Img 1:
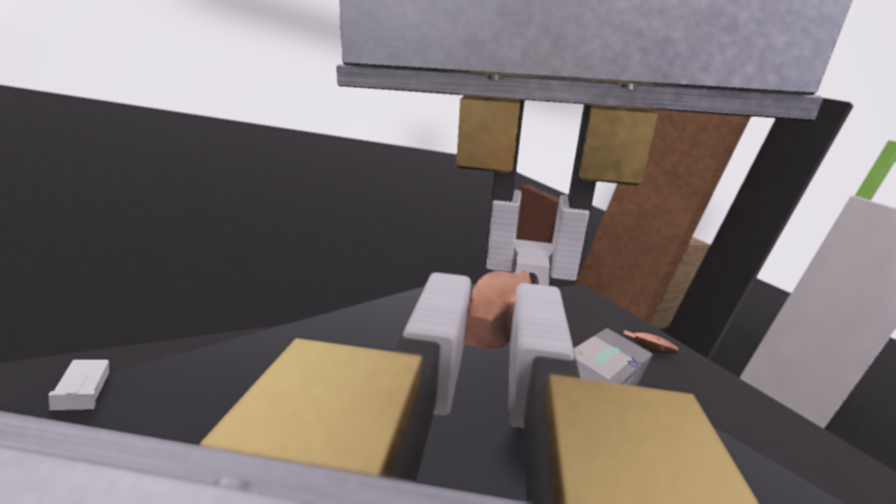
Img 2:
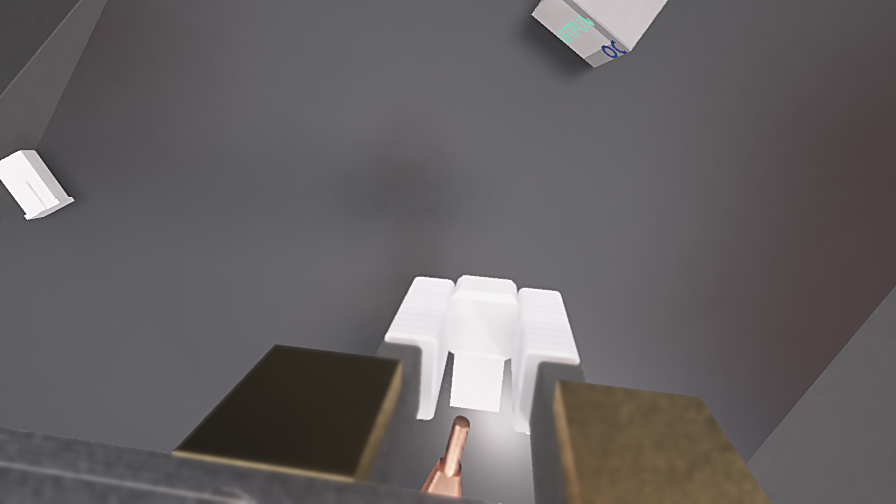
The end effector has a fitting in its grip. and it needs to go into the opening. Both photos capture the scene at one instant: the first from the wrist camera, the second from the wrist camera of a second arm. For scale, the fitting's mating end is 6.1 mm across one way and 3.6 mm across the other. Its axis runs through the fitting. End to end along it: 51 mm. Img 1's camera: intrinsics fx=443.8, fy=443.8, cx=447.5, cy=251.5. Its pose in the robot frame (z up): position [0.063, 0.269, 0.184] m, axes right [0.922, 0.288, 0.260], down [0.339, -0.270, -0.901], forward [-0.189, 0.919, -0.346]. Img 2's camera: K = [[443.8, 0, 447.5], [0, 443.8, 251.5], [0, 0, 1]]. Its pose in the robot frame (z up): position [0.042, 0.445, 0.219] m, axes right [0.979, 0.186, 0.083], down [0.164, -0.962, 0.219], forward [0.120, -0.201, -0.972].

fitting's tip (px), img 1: (523, 280)
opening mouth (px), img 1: (530, 283)
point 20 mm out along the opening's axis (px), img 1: (530, 309)
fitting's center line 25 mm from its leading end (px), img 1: (506, 299)
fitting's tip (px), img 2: (462, 421)
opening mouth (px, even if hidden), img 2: (475, 394)
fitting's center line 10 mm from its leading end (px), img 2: (449, 466)
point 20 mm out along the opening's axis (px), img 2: (467, 478)
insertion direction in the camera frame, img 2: [0.08, -0.98, -0.17]
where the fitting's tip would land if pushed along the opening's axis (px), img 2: (464, 398)
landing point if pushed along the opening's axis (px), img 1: (524, 274)
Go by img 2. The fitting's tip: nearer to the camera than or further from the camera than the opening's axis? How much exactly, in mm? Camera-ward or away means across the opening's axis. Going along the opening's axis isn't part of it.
nearer, 2.5 mm
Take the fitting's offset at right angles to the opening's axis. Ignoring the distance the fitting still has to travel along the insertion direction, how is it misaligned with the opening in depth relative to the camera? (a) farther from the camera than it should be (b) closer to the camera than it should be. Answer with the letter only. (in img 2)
b
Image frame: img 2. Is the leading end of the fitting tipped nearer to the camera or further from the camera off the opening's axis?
further
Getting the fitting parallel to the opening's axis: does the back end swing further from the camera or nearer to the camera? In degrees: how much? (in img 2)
further, 7 degrees
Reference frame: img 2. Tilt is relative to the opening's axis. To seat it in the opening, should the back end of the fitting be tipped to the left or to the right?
right
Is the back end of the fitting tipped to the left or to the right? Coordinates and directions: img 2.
left
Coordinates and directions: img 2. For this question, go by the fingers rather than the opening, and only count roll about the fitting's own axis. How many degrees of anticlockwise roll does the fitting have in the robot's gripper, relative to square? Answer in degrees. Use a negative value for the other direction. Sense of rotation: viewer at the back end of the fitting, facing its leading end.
-1
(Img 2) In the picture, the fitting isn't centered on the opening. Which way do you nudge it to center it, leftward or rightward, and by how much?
Rightward, 2.3 mm
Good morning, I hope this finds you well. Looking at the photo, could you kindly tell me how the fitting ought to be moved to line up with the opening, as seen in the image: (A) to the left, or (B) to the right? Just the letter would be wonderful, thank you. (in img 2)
B
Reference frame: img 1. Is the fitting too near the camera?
Yes
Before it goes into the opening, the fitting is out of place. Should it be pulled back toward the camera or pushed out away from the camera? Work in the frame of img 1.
Pushed out
